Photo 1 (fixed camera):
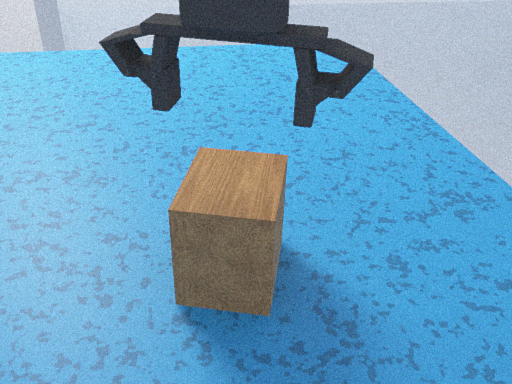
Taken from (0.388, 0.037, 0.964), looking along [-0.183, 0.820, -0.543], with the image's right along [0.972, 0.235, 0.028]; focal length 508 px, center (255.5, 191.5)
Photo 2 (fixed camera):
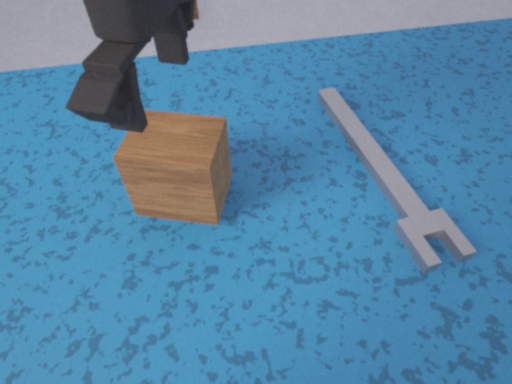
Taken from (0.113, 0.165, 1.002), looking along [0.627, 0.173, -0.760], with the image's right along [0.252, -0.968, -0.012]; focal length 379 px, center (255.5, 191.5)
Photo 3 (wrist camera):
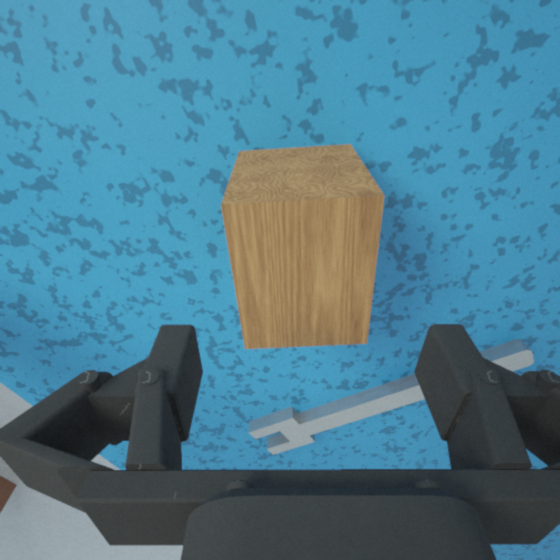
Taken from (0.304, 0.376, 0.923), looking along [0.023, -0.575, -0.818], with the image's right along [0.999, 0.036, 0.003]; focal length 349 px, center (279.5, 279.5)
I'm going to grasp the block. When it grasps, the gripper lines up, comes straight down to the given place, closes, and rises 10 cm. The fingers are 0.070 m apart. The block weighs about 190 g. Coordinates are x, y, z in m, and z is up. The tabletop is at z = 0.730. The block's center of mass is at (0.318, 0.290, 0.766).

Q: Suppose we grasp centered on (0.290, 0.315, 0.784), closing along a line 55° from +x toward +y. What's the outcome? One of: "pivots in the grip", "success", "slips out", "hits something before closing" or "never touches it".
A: slips out
